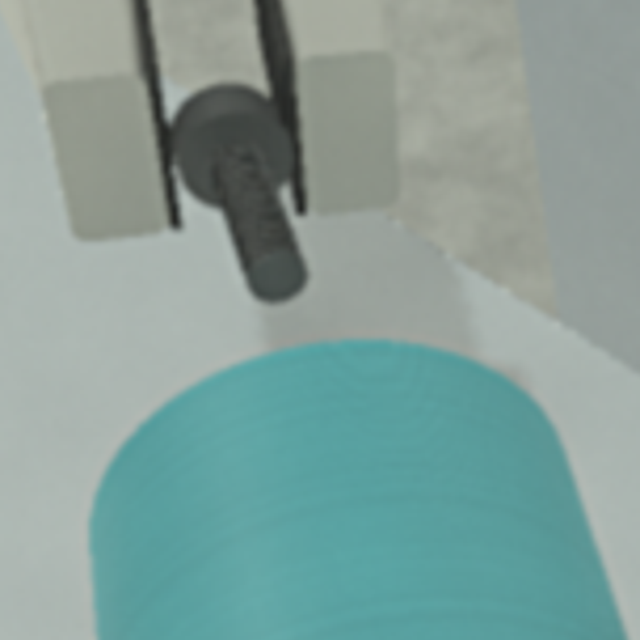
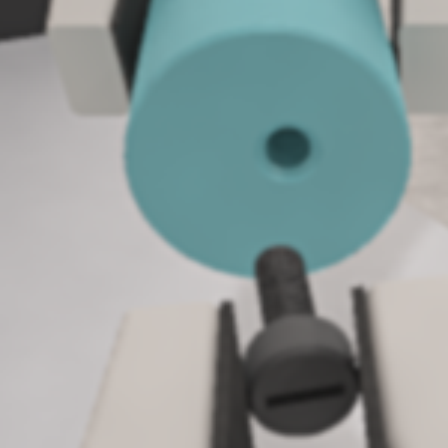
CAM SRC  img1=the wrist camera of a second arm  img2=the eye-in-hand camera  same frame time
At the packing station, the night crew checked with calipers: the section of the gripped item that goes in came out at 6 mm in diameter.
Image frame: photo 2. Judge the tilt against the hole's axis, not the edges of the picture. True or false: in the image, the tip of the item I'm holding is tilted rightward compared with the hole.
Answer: False
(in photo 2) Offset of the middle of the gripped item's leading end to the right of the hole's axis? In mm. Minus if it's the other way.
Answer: -2
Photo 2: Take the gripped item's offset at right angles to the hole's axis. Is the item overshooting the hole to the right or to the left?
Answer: left
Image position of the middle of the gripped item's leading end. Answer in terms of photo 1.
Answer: (278, 280)
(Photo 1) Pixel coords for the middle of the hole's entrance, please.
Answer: (303, 513)
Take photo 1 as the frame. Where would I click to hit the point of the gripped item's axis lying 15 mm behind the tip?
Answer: (244, 184)
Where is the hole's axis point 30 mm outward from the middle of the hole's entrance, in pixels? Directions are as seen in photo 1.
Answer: (259, 279)
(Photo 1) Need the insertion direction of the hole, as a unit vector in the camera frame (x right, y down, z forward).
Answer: [0.25, 0.72, -0.65]
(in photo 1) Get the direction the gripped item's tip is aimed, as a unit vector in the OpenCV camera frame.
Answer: [0.33, 0.70, -0.63]
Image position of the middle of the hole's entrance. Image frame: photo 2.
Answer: (288, 152)
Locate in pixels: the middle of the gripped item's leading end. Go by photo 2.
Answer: (278, 265)
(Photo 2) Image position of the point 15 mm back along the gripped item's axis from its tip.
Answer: (294, 340)
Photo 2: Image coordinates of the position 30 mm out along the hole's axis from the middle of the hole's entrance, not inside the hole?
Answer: (293, 273)
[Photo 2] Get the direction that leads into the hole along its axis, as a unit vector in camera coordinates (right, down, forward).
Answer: [-0.11, -0.48, 0.87]
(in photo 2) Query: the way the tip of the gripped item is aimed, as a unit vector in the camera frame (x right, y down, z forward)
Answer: [-0.20, -0.46, 0.86]
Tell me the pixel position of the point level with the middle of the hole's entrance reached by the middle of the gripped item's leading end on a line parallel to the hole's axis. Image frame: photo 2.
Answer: (275, 150)
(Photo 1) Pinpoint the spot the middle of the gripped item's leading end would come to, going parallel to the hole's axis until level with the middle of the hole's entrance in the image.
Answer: (323, 505)
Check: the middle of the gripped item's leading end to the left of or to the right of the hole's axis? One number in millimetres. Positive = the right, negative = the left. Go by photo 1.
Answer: +2
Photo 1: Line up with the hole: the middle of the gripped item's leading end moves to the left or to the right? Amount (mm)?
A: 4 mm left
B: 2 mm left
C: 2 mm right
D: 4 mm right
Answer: B
